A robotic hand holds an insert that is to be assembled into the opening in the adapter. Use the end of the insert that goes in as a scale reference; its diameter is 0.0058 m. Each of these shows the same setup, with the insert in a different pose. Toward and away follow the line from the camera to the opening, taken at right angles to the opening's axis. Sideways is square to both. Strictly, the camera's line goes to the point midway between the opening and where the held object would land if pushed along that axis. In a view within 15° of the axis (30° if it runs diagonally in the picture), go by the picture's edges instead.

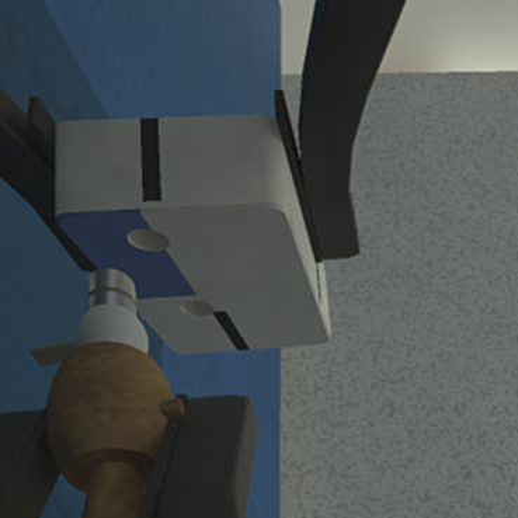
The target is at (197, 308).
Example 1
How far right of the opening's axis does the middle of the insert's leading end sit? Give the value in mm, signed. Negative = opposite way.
-12

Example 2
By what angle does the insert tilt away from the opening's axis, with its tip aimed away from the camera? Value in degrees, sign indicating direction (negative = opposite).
19.7

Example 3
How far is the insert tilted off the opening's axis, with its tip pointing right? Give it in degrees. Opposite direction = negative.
-1.2

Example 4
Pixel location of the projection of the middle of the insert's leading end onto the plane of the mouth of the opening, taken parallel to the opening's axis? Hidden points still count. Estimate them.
(109, 196)

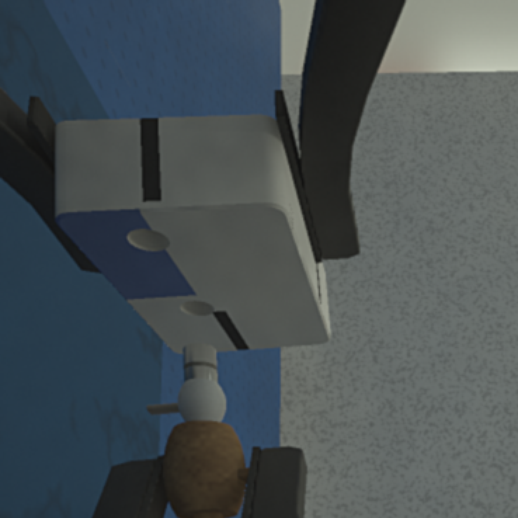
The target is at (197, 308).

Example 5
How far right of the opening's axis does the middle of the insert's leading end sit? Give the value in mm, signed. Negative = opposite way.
0

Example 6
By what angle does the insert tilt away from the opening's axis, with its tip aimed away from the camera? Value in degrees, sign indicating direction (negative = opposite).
0.0

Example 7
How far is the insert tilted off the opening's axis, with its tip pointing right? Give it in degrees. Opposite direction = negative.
0.0

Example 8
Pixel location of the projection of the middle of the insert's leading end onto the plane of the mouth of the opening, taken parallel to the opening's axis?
(197, 308)

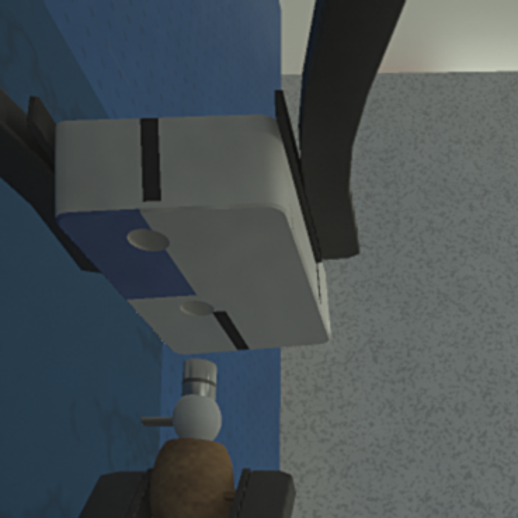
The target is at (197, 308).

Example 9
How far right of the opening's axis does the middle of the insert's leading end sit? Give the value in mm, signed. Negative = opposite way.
0

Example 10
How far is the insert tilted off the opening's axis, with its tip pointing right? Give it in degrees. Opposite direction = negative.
5.3

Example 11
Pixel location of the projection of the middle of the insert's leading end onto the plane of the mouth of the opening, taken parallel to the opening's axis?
(197, 308)

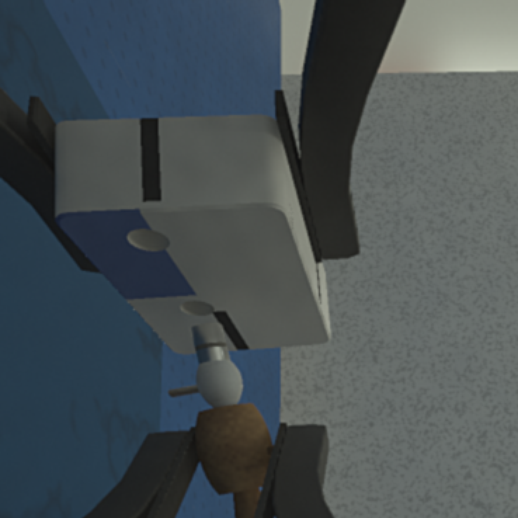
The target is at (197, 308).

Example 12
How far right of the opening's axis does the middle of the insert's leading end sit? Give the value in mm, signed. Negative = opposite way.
1

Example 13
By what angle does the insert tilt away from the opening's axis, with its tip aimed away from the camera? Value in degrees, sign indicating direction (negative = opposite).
-14.5

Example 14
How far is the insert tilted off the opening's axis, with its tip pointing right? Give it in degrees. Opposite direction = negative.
-10.3

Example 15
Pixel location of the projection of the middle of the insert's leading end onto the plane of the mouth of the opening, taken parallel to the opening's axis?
(205, 310)

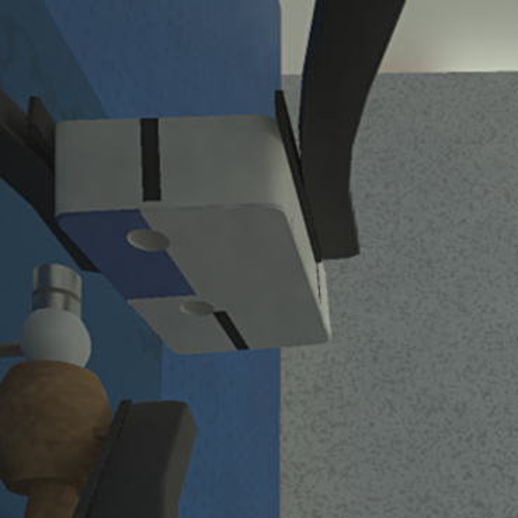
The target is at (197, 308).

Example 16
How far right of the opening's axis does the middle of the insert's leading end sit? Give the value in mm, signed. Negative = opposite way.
-20

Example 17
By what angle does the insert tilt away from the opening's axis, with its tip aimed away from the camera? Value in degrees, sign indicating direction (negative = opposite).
2.4

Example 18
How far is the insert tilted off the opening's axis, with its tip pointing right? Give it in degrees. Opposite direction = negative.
1.0

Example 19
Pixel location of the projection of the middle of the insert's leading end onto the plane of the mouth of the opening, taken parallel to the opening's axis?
(57, 216)

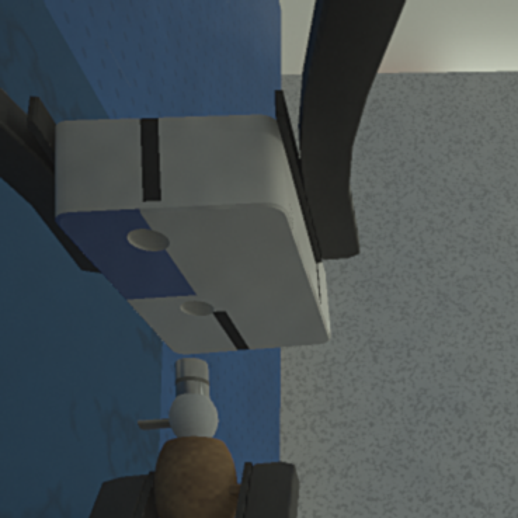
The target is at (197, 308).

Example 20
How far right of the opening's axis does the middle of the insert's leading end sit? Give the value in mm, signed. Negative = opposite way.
-2

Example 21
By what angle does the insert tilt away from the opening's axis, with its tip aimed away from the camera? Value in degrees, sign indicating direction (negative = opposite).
0.0

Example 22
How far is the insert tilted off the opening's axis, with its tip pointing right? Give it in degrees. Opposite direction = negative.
0.0

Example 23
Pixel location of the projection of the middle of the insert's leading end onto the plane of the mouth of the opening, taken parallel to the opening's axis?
(188, 309)

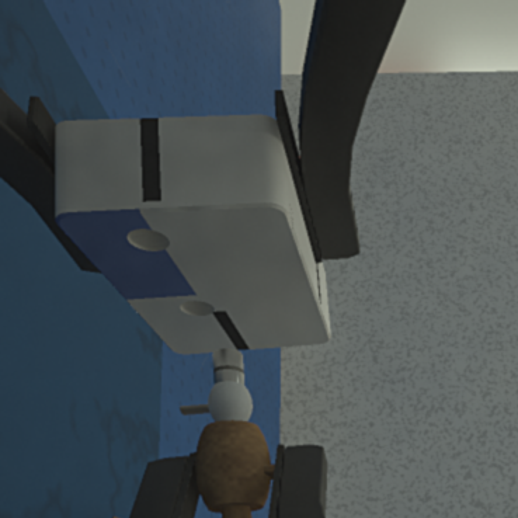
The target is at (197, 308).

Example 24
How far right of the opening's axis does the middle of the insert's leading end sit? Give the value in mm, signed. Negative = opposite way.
5

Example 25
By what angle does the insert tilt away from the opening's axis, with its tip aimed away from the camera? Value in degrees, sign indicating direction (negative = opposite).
0.0

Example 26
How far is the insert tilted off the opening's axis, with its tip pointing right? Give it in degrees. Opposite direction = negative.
0.0

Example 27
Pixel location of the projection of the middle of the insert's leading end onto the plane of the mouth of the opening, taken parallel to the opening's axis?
(226, 328)
